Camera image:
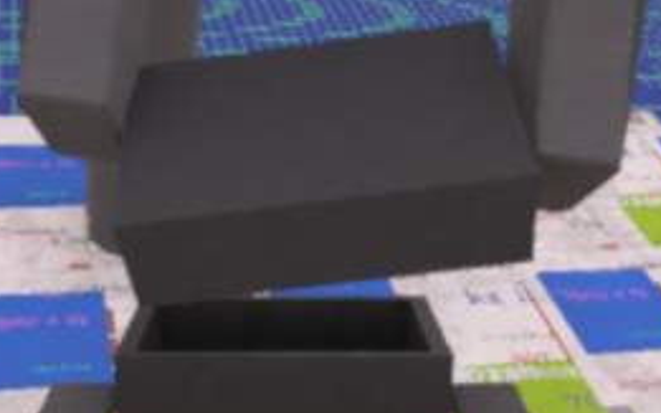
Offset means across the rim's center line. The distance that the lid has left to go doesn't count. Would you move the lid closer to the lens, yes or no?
No

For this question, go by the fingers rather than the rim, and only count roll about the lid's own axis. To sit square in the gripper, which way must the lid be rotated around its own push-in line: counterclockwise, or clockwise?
It must be rotated clockwise, by 6 degrees.

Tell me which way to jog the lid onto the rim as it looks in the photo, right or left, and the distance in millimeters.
Left, 5.3 millimeters

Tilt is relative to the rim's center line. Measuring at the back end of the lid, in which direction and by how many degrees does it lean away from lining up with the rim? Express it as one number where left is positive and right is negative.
+7°

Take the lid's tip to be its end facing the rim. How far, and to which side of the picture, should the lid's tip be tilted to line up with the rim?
7° to the left

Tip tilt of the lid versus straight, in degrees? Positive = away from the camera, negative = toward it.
+29°

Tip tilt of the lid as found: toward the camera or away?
As found, the tip is tilted 29° away from the camera.

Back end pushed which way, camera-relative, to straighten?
Away from the camera.
